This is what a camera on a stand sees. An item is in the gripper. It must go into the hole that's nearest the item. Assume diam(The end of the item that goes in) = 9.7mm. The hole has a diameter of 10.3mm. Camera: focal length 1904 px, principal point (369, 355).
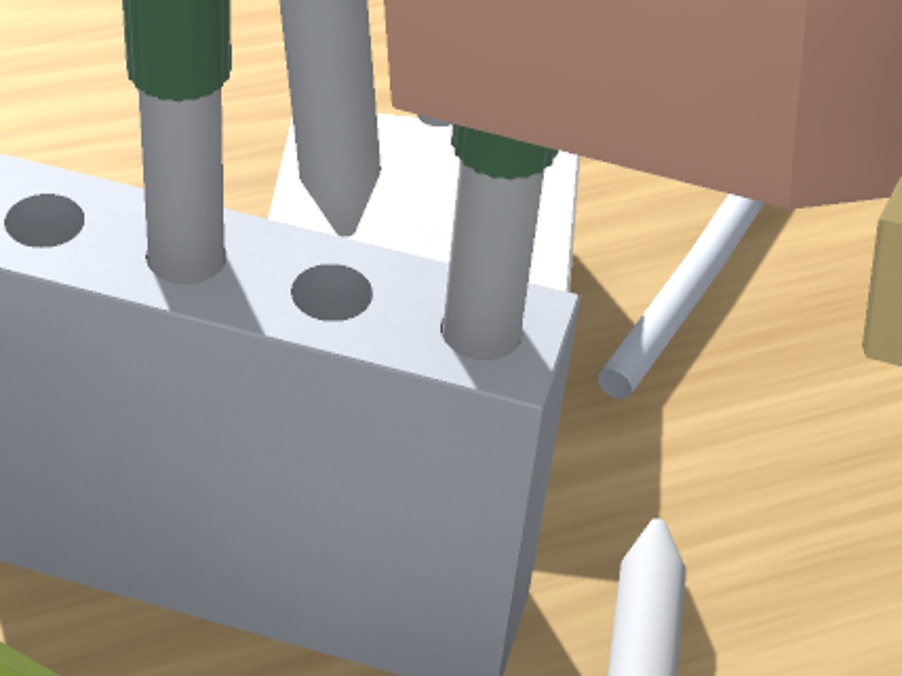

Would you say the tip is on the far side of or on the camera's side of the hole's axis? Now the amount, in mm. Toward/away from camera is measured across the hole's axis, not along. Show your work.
Tip at (345, 231), hole at (331, 292)
Gap along the axis ≈ 11.4 mm
Pushed straight in, it lands at (342, 297)
Its miss has a component of 4.9 px towards the camera
Scale that way ≈ 5.64 px/mm
Offset = 4.9 / 5.64 = 0.9 mm
So: camera's side, 0.9 mm

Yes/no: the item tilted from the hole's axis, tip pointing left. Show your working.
Tip at (345, 231)
20 mm back along its center line: (332, 90)
If it were straight, that would be at (351, 101)
The difference has a component of 20.2 px left
At about 8.81 px/mm, that's 20.2 / 8.81 = 2.3 mm
Its top leans asin(2.3 / 20) = 7° that way, so its tip points right
So: no

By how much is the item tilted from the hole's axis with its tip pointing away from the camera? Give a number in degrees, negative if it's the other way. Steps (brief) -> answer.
If it were straight, the item would be seen about 47° from end-on
It's seen about 54° from end-on
Its top leans 54 - 47 = 7° away from the camera, so its tip points towards the camera
So: -7
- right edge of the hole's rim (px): (372, 294)
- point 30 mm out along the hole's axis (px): (339, 105)
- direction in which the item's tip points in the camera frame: [0.07, 0.76, 0.65]
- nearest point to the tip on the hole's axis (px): (334, 225)
